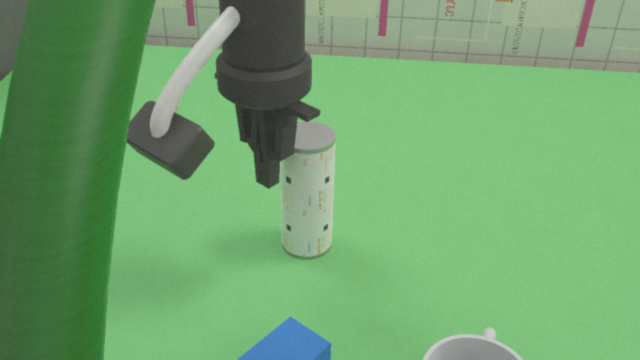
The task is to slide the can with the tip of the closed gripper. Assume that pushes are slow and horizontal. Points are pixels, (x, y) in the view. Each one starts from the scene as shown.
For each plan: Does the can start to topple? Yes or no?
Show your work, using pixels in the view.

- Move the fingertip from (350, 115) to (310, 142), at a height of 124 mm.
Center of mass: (307, 192)
The push is 124 mm up, and the edge of the base is 26 mm past the center of mass.
Tipping takes table friction over about 0.2, and most tables have more.
Answer: Yes

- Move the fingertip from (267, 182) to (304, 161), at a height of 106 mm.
Center of mass: (307, 192)
The push is 106 mm up, and the edge of the base is 26 mm past the center of mass.
Tipping takes table friction over about 0.2, and most tables have more.
Answer: Yes
